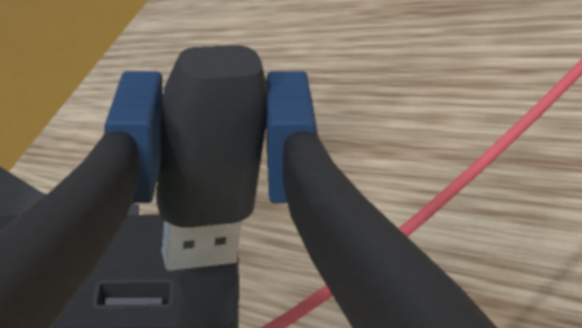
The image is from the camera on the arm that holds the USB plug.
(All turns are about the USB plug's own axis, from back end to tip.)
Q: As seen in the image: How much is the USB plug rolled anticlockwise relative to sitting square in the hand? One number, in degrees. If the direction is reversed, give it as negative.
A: 14.2
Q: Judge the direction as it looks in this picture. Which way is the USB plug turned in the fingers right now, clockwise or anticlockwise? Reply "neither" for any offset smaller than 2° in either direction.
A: anticlockwise
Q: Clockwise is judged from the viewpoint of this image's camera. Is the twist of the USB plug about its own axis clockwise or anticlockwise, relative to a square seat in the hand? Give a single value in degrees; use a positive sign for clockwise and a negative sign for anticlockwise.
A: -14.2
